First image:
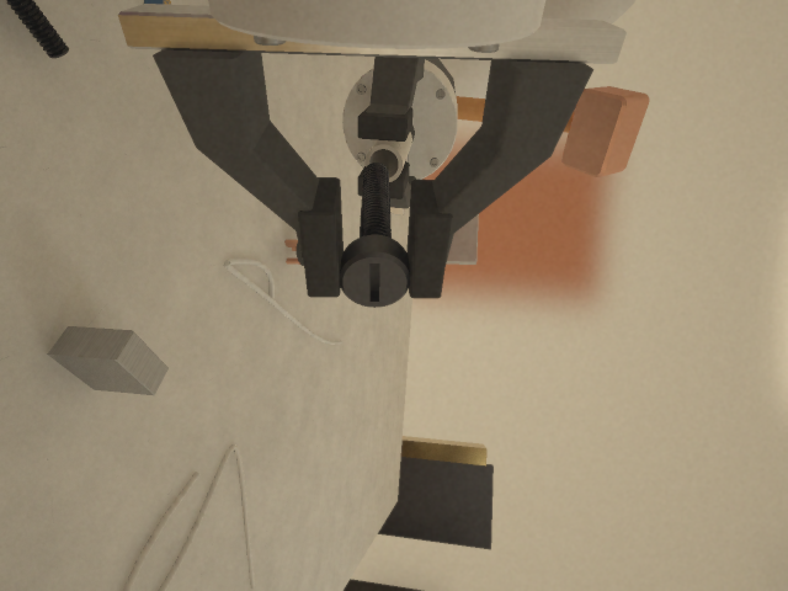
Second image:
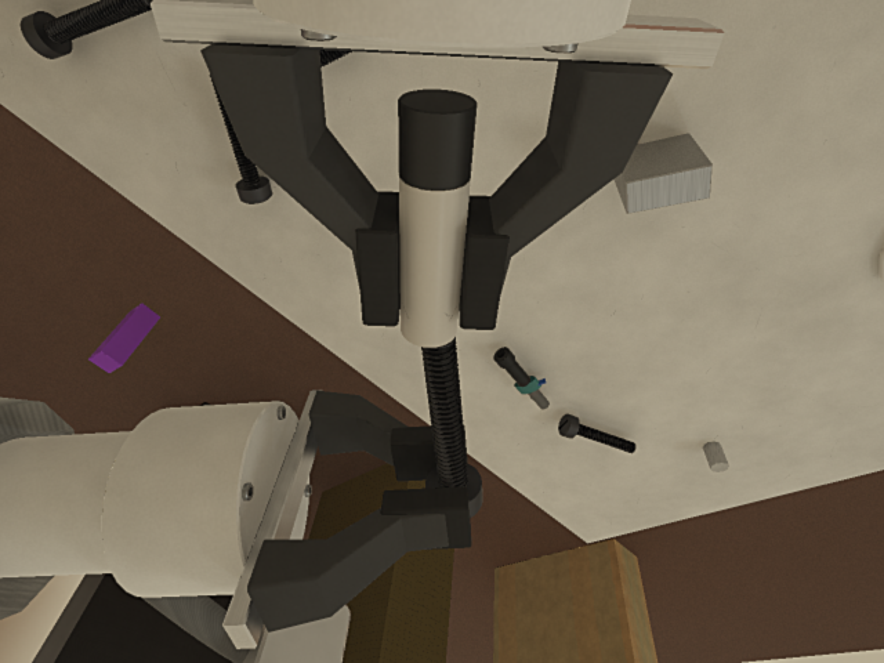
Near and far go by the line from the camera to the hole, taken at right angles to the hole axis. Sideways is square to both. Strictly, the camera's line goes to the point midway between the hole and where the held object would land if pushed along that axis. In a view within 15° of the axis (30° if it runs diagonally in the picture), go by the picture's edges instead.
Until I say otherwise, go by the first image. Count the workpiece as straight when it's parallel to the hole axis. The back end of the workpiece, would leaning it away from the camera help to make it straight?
No
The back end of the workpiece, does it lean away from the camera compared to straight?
Yes
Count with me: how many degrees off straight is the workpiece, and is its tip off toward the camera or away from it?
3.0 degrees, toward the camera.
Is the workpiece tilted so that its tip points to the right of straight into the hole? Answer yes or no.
no
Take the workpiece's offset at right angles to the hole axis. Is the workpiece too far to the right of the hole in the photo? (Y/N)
N
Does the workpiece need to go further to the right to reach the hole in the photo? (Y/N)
Y
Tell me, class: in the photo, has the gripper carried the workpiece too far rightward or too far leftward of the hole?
It has carried it too far leftward.
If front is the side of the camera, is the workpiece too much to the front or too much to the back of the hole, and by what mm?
Too much to the back, 3.2 mm.
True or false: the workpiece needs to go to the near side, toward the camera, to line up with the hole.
True
